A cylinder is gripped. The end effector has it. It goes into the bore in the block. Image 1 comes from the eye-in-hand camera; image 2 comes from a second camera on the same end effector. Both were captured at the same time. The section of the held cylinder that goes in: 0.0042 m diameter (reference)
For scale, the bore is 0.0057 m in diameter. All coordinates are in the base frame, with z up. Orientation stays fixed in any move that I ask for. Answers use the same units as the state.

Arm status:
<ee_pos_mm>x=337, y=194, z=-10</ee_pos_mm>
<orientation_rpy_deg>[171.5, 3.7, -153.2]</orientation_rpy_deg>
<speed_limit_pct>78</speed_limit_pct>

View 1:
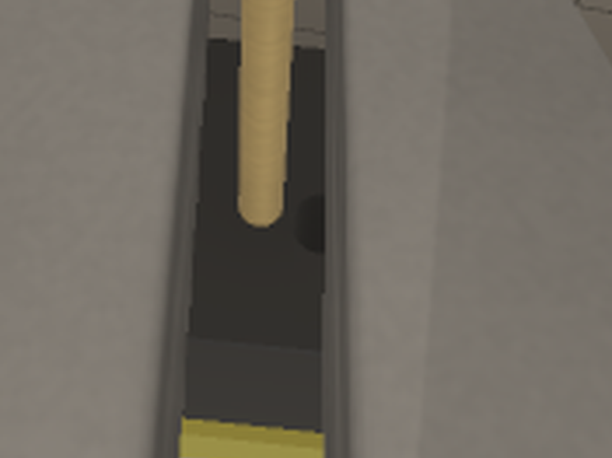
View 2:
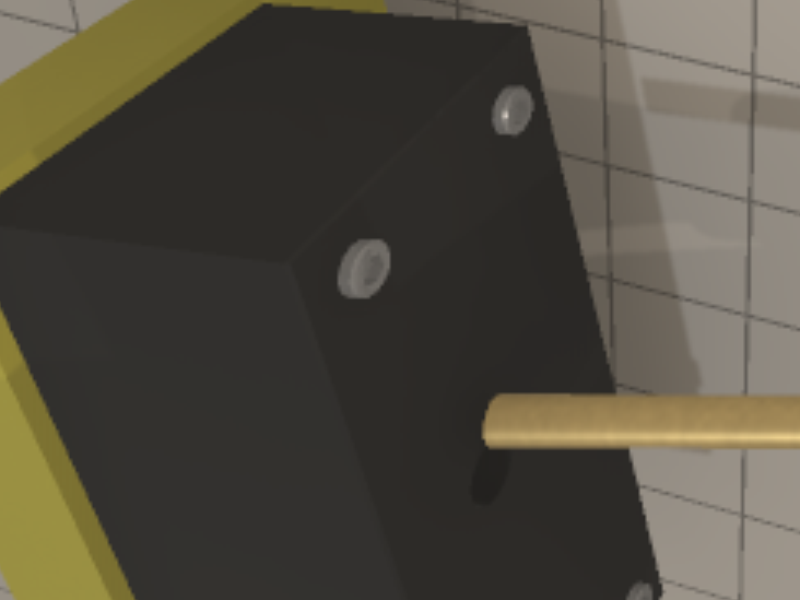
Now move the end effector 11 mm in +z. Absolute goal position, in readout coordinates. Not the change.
x=337, y=194, z=1
